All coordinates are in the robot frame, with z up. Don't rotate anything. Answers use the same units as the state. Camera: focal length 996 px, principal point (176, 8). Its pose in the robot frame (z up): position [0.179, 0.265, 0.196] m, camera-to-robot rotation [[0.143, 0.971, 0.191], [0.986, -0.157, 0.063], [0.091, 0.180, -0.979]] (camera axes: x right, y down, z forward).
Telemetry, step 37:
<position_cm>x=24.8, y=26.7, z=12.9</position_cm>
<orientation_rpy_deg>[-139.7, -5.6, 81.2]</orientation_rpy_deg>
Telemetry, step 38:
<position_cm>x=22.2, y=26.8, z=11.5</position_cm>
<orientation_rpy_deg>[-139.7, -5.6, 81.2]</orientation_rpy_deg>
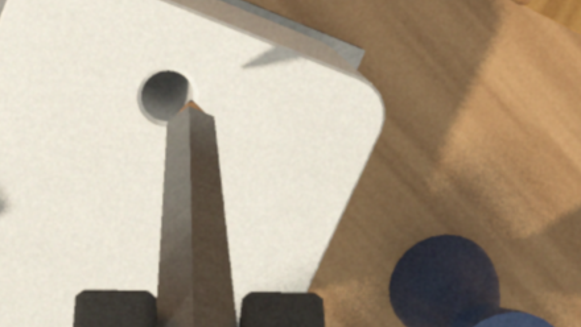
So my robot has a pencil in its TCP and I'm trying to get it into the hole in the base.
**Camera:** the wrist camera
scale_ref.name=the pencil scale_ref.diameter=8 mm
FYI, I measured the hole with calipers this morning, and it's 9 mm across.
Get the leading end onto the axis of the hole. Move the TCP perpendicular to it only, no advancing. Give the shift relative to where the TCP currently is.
x=0.1, y=-0.3, z=0.0

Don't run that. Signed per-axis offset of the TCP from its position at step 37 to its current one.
x=-2.6, y=0.1, z=-1.4

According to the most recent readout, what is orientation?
[-139.7, -5.6, 81.2]
